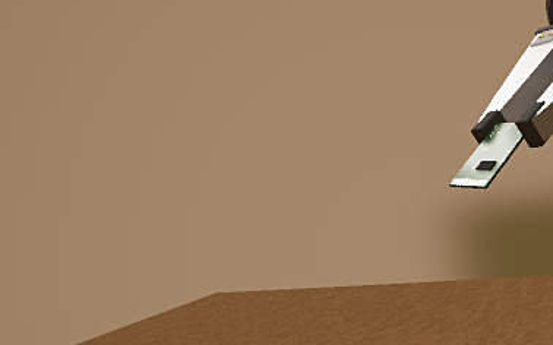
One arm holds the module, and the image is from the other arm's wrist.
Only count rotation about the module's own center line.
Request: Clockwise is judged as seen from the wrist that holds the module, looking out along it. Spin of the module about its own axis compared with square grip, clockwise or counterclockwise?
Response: Counterclockwise
